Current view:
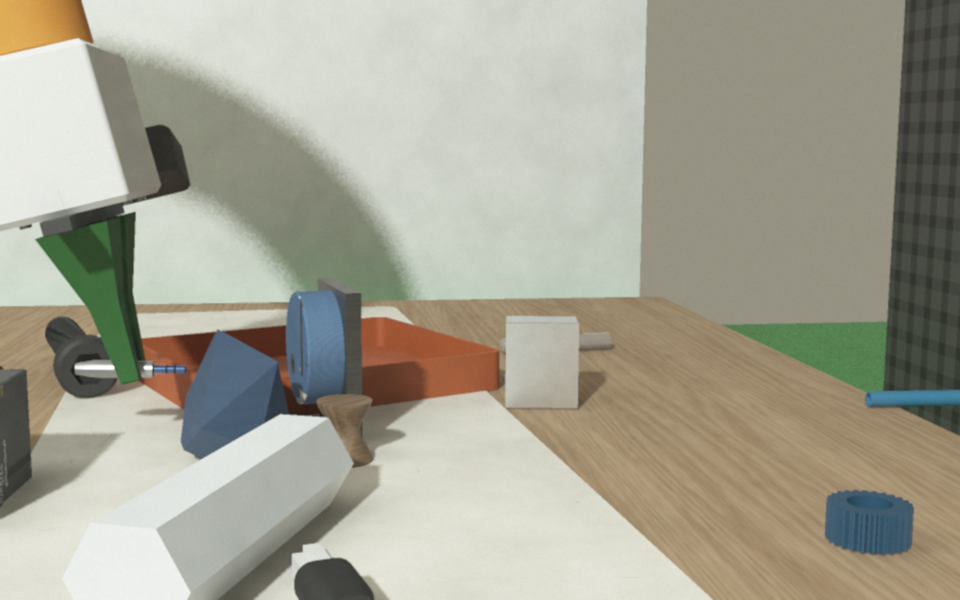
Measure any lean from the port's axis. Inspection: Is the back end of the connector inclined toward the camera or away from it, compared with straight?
The back end is inclined 12.9° away from the camera.
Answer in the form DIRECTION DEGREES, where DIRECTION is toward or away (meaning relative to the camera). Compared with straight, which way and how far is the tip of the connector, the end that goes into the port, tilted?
toward 12.9
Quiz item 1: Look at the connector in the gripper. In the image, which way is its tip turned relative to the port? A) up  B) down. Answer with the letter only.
B
